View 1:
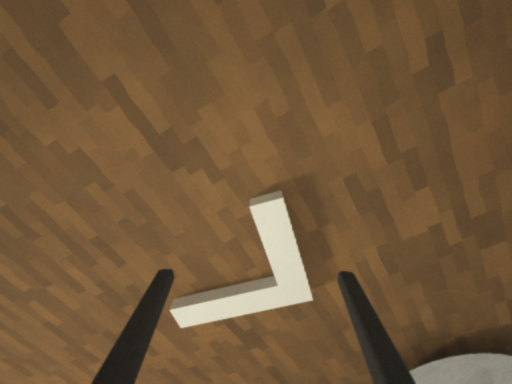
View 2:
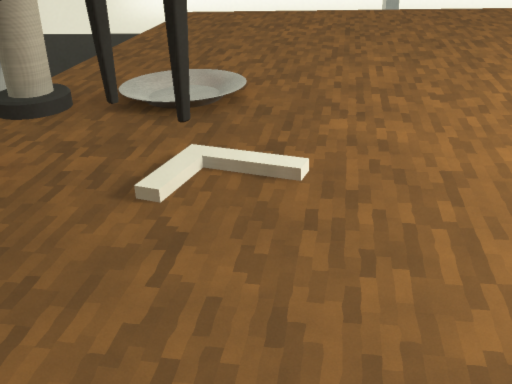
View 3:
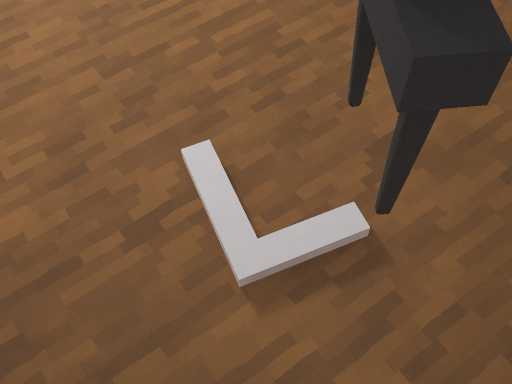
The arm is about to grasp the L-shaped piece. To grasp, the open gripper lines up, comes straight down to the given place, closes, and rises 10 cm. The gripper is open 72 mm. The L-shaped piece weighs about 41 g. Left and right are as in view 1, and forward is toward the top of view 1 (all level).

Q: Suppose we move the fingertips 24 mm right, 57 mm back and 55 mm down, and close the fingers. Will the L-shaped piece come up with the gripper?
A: No
